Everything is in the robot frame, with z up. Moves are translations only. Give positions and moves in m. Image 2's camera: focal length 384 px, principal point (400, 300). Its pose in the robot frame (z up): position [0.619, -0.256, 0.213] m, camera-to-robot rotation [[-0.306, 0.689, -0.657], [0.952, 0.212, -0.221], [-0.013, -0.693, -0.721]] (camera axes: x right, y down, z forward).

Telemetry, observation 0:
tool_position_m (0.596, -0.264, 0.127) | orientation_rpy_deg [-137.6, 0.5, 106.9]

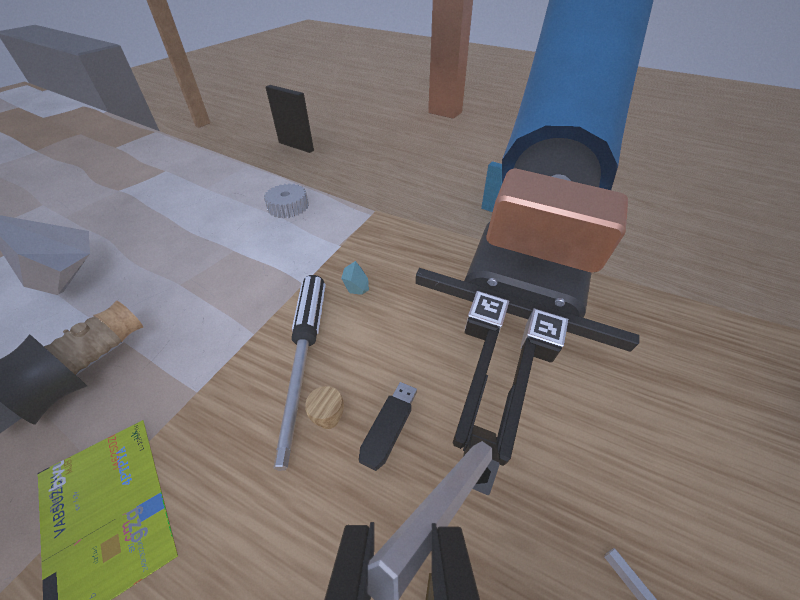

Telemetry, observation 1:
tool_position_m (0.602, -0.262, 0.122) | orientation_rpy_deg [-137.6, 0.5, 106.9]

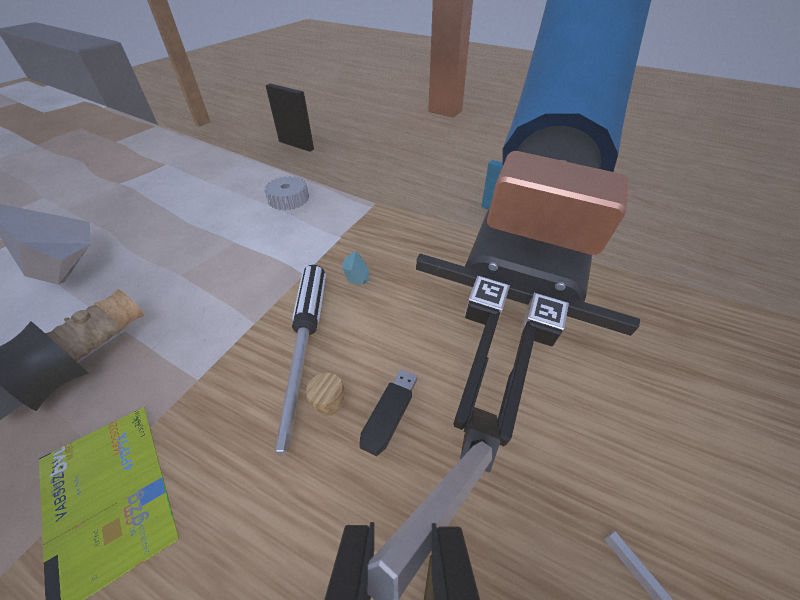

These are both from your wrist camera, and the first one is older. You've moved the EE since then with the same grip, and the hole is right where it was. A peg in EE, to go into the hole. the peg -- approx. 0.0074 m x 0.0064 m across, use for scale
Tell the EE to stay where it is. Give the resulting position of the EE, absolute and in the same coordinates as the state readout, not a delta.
(0.602, -0.262, 0.122)

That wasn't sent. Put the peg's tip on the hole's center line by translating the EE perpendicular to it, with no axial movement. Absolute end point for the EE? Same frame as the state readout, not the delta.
(0.603, -0.263, 0.121)
